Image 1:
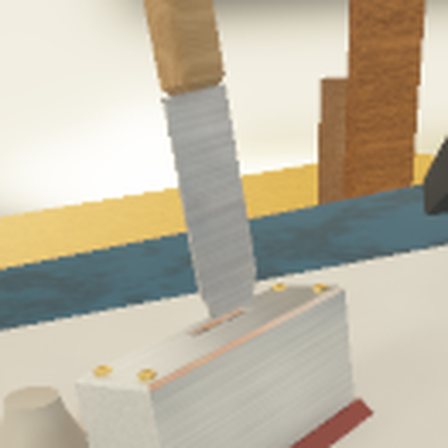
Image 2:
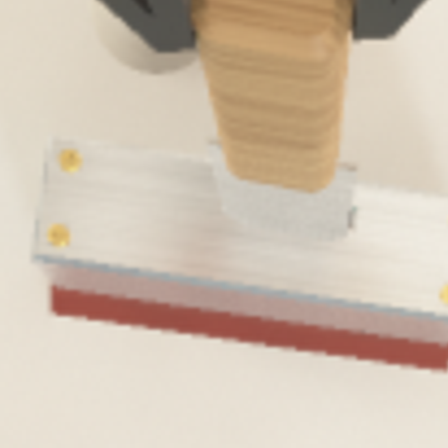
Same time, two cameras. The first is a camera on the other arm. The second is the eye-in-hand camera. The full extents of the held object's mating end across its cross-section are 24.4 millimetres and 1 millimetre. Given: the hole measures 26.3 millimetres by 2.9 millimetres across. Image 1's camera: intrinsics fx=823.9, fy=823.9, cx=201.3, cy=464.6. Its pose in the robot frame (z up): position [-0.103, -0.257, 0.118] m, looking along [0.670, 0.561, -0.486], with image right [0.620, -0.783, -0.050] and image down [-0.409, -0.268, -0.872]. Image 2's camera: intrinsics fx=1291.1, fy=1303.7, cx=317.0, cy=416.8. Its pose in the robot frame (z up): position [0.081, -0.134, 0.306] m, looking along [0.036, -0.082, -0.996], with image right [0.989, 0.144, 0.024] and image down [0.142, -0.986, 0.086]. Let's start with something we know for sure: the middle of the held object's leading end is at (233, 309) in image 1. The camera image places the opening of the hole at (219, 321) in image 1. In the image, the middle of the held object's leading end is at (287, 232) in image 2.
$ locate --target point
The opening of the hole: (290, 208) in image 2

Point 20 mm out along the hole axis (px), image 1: (209, 252)
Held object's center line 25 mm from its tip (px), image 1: (217, 221)
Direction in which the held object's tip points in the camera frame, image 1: [0.19, 0.89, 0.42]
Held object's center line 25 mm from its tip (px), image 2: (285, 203)
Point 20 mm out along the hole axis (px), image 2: (292, 186)
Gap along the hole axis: 3.7 mm
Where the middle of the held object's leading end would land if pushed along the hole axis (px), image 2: (286, 235)
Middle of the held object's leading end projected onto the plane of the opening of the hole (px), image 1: (235, 321)
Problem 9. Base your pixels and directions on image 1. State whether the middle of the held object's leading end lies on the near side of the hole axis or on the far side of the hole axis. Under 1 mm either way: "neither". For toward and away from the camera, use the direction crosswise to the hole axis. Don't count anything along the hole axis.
Near side
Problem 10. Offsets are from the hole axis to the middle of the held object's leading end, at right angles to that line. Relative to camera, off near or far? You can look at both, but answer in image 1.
Near
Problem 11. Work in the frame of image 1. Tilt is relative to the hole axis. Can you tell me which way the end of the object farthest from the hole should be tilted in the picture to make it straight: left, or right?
Right
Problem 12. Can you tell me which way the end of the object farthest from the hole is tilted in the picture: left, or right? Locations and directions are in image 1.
Left
